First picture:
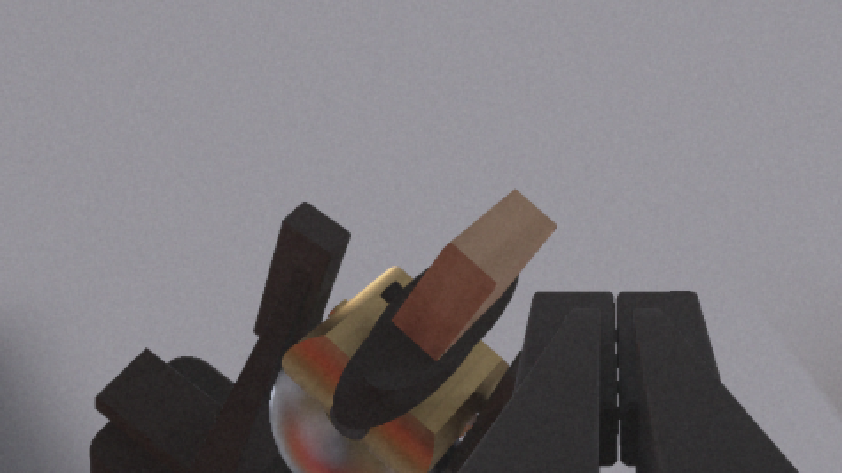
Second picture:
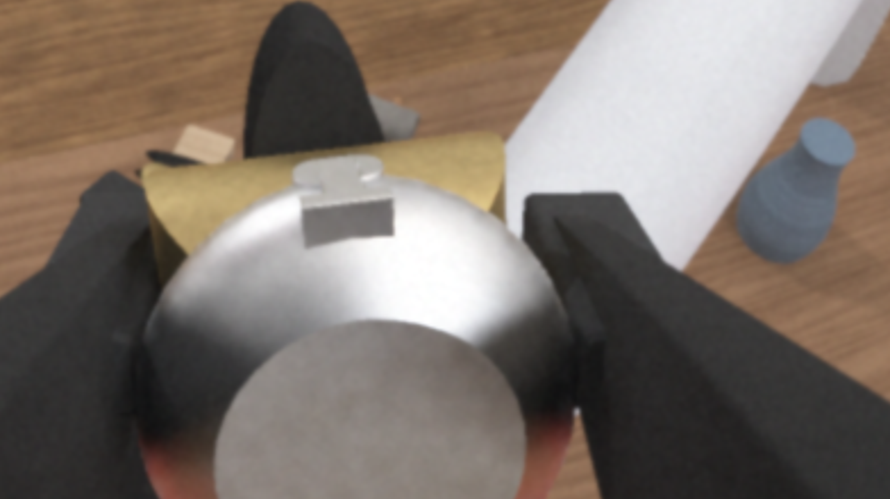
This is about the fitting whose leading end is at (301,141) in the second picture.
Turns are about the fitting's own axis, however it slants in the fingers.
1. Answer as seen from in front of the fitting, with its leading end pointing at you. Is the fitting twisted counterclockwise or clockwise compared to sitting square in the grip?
Clockwise
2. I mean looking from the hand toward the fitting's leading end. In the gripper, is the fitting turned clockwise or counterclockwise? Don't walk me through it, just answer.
Counterclockwise
